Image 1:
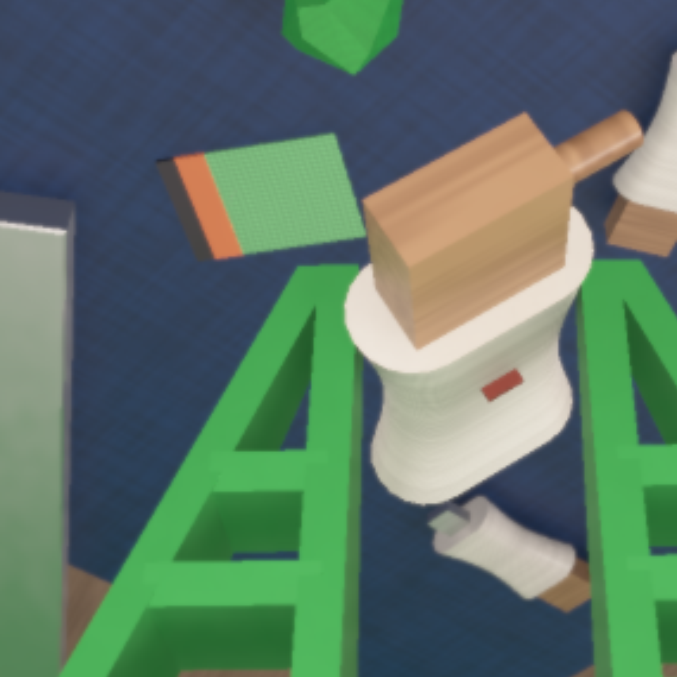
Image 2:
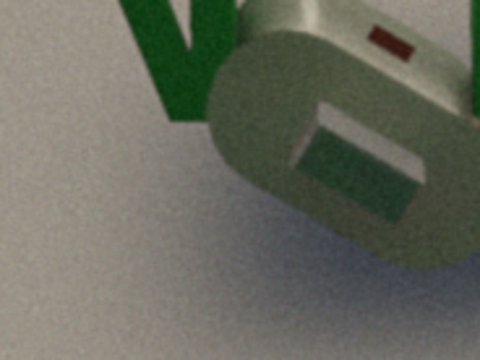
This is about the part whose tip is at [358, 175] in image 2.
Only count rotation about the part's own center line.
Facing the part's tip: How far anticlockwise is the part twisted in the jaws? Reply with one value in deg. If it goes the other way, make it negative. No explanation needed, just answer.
-31
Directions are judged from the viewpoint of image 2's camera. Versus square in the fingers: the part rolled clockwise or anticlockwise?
clockwise
